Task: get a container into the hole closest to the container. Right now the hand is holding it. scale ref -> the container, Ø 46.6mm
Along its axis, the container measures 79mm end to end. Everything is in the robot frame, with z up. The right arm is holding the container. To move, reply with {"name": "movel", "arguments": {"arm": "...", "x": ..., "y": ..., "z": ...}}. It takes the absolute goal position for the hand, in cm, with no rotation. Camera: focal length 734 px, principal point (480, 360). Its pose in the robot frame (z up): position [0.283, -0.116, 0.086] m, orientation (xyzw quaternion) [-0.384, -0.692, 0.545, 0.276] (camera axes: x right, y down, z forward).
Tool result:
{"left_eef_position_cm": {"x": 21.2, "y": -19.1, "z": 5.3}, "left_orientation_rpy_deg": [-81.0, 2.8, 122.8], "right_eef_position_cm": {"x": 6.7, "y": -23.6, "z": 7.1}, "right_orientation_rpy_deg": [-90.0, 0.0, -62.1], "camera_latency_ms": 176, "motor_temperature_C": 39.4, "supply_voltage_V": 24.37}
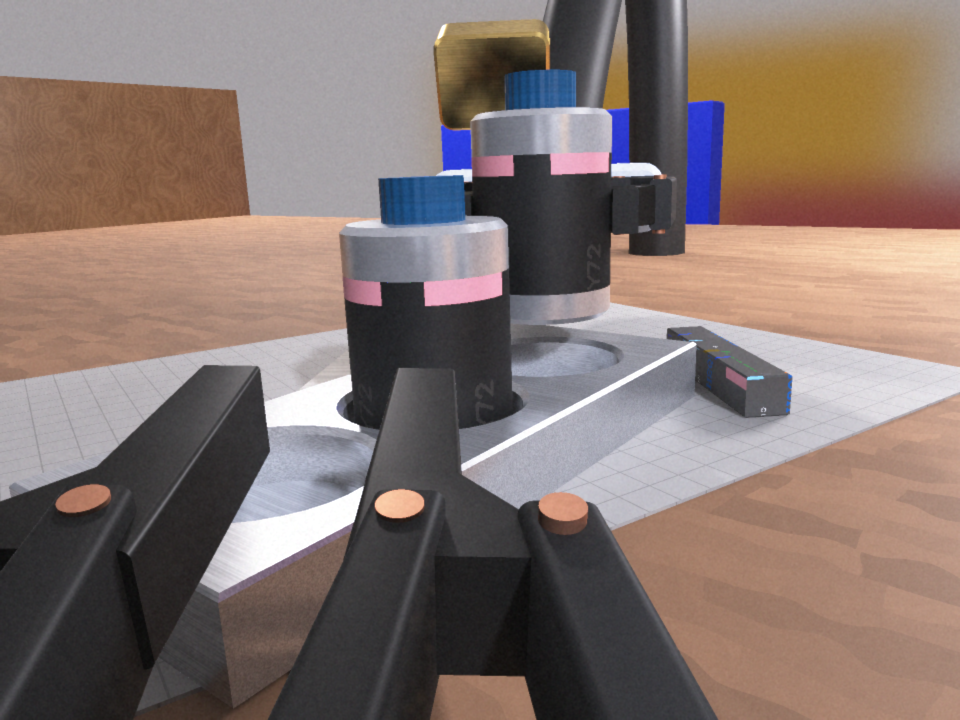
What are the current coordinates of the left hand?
{"x": 21.2, "y": -19.1, "z": 5.3}

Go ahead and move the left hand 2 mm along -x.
{"name": "movel", "arguments": {"arm": "left", "x": 21.0, "y": -19.1, "z": 5.3}}
